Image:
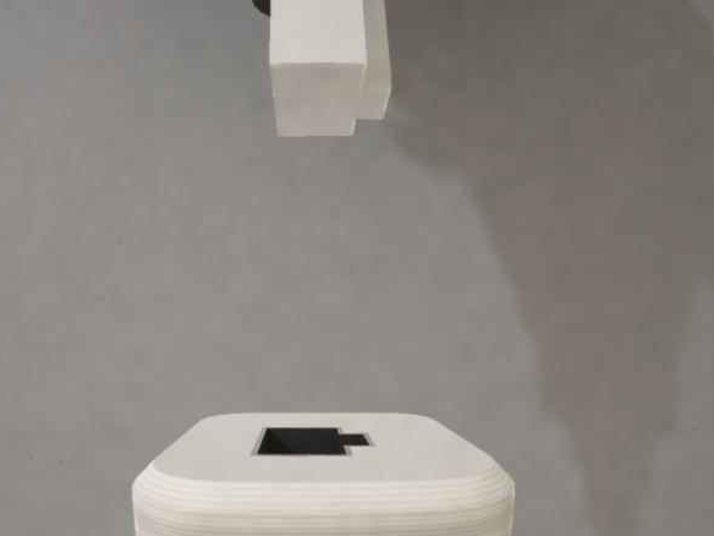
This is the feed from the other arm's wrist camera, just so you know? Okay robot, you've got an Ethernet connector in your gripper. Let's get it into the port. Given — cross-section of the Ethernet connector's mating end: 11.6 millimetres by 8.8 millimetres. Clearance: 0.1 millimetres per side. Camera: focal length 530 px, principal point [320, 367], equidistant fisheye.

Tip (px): [316, 105]
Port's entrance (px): [301, 440]
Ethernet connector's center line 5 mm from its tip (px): [315, 54]
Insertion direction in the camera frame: [0.00, 1.00, 0.06]
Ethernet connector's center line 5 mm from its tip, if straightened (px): [317, 52]
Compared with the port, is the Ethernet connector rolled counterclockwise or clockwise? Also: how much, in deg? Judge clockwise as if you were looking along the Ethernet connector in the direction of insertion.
Clockwise, 1 degree
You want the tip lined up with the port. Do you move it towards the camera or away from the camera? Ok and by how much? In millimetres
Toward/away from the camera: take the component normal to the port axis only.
Away, 6.8 mm
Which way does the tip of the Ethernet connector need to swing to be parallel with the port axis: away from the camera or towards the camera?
Away
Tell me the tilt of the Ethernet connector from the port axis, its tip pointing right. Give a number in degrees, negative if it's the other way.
1
